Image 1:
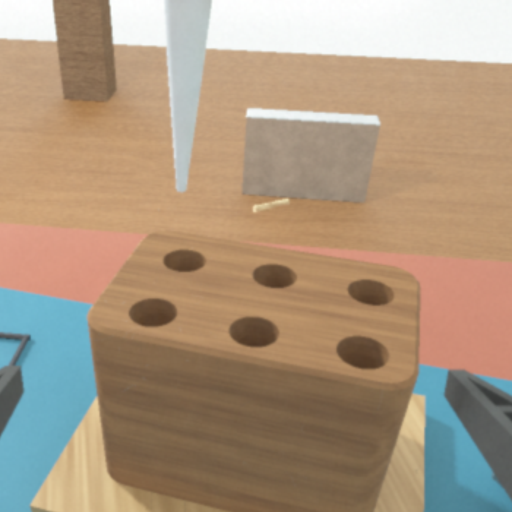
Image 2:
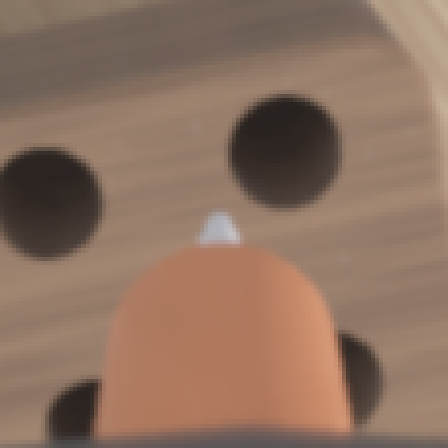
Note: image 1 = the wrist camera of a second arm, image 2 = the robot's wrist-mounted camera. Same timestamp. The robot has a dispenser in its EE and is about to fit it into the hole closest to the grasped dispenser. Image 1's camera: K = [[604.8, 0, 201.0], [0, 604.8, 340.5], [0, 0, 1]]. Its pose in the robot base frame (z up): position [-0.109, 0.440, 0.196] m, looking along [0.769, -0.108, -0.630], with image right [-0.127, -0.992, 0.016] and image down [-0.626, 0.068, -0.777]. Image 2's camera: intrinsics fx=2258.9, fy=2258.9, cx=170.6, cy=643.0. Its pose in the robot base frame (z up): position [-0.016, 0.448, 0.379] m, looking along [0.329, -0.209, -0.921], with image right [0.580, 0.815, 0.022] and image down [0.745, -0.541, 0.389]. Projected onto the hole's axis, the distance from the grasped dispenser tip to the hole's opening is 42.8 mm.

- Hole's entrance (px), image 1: x=153, y=312
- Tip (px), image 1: x=181, y=189
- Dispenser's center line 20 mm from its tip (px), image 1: x=184, y=110
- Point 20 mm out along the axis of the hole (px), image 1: x=150, y=255
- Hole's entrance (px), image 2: x=285, y=152
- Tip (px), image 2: x=218, y=223
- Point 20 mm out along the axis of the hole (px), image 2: x=296, y=183
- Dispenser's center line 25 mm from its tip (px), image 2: x=219, y=280
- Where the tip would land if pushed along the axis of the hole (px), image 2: x=205, y=150
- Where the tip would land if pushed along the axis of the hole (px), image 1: x=182, y=322
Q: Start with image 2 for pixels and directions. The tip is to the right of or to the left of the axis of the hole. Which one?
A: Left
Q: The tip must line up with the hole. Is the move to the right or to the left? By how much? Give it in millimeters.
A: 10 mm right
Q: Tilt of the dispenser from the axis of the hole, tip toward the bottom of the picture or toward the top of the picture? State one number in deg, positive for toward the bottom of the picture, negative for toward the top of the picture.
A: -1
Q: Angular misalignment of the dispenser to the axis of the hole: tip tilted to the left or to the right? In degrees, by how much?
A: 2° right
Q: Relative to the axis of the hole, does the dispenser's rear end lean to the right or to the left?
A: Left
